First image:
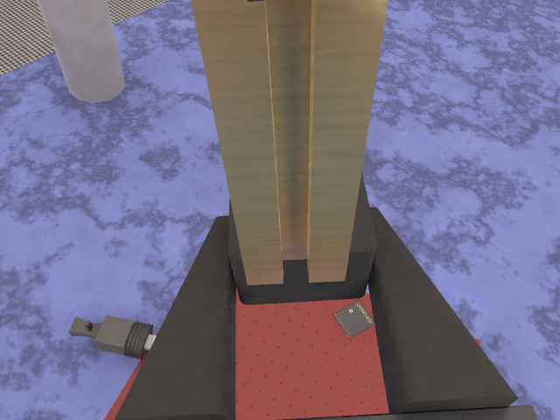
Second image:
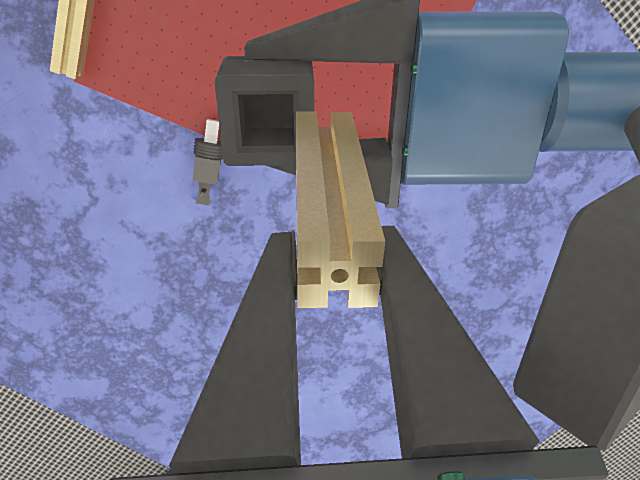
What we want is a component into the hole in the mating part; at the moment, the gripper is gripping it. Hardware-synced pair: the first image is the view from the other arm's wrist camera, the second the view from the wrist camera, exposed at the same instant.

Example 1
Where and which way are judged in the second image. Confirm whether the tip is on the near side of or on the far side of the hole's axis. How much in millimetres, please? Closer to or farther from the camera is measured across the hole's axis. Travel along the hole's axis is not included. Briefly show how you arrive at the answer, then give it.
The second image: tip at (323, 137), hole at (266, 122)
The first image: tip at (293, 242), hole at (297, 195)
Let g be the gap along the axis, d the offset away from the second image's camera, and s the offset to the right in the second image
s ≈ 21.0 mm
In the second image it looks 2.7 mm out along the axis: 0.37 g + 0.92 d - 0.13 s = 2.7
In the first image it looks -10.1 mm out along the axis: 0.64 g - 0.04 d - 0.77 s = -10.1
Solving: g = 9.6 mm, d = 2.0 mm
Answer: 2.0 mm to the far side
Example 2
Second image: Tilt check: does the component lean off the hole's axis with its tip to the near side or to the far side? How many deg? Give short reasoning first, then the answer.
If it were straight, the component would be seen about 23° from end-on
It's seen about 23° from end-on
Its back end leans 23 - 23 = 0°
Answer: 0°
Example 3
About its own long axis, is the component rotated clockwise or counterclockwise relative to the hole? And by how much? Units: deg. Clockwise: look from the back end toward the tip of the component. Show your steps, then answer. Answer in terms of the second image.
Across its tip, its midline runs from (295, 137) to (349, 138)
Matched to the hole, that would run from (295, 138) to (350, 137)
So it's rolled about 1° clockwise
Answer: 1° clockwise
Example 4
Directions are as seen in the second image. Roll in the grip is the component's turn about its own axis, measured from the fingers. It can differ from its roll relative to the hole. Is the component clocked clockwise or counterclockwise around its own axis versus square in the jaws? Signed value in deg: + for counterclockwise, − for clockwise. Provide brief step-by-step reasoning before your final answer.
Across its tip, its midline runs from (295, 137) to (349, 138)
Square in the fingers, that would run from (295, 139) to (350, 136)
So it's rolled about 4° clockwise
Answer: -4
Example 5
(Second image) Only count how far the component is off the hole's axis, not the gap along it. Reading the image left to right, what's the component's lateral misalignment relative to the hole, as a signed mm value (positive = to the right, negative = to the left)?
+21.0 mm
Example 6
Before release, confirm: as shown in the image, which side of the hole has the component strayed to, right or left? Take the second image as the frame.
Right
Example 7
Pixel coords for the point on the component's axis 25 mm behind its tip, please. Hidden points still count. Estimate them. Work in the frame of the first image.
(291, 162)
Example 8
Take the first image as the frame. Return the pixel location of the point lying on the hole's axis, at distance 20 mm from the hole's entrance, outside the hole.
(297, 140)
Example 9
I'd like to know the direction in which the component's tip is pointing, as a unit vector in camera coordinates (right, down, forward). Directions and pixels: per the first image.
[0.04, 0.61, 0.79]
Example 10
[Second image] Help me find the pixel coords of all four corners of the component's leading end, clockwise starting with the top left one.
(295, 111), (351, 112), (348, 162), (295, 162)
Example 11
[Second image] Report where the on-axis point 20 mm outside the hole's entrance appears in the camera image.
(264, 144)
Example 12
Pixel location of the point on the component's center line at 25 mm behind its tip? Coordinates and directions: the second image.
(326, 168)
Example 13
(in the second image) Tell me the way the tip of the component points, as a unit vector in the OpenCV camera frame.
[-0.04, -0.56, 0.82]
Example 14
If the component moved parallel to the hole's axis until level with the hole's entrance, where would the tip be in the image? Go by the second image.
(321, 127)
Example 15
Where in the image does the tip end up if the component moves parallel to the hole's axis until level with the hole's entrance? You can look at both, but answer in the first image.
(294, 265)
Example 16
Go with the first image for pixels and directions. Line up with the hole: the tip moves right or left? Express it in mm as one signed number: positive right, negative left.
+1.2
